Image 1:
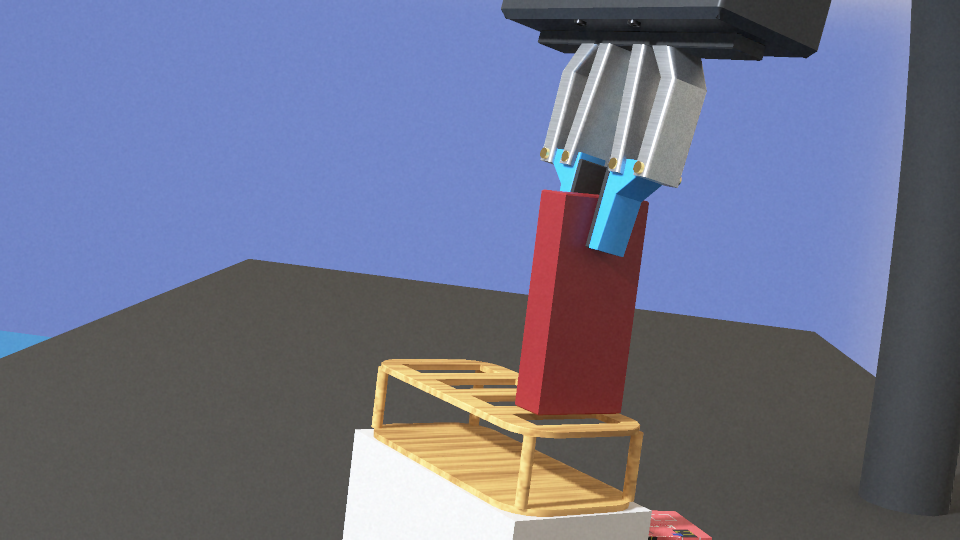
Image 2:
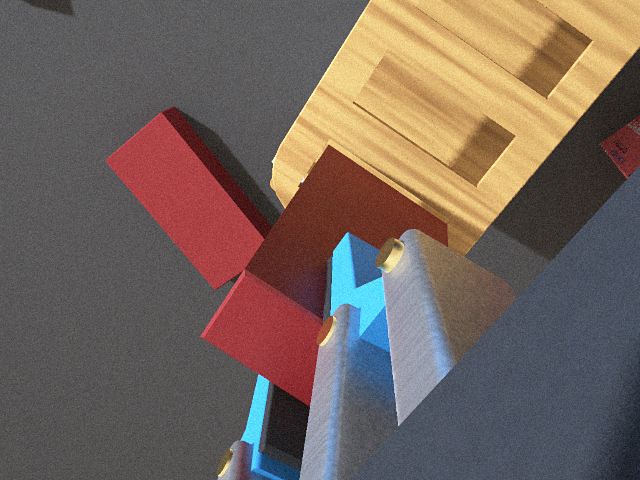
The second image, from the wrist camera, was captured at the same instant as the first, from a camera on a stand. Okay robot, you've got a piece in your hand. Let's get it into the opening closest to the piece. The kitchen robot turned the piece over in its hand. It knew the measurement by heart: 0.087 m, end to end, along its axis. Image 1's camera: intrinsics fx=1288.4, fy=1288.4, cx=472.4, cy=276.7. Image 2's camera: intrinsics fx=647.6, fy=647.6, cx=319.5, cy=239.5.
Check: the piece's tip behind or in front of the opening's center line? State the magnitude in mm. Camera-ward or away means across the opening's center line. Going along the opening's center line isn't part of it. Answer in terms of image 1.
behind, 0.3 mm

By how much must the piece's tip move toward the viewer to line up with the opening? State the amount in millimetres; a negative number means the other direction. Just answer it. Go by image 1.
0.3

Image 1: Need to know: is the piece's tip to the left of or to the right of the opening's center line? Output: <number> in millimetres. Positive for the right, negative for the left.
-0.3
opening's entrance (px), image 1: (567, 418)
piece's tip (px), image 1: (568, 409)
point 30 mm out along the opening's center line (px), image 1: (577, 345)
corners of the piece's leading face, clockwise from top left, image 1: (516, 406), (596, 404), (618, 413), (538, 415)
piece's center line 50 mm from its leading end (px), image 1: (583, 287)
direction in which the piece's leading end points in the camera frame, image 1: [-0.12, 0.99, 0.11]
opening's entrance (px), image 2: (373, 203)
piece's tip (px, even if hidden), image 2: (372, 205)
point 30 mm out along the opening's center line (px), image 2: (361, 241)
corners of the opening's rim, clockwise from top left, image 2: (329, 138), (450, 220), (415, 264), (297, 186)
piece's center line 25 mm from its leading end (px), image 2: (363, 237)
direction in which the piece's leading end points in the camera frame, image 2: [0.17, -0.37, 0.91]
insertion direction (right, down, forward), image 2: [0.18, -0.38, 0.91]
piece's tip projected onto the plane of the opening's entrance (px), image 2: (374, 201)
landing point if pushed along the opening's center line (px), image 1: (566, 418)

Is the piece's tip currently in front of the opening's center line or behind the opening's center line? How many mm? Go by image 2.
in front, 0.5 mm
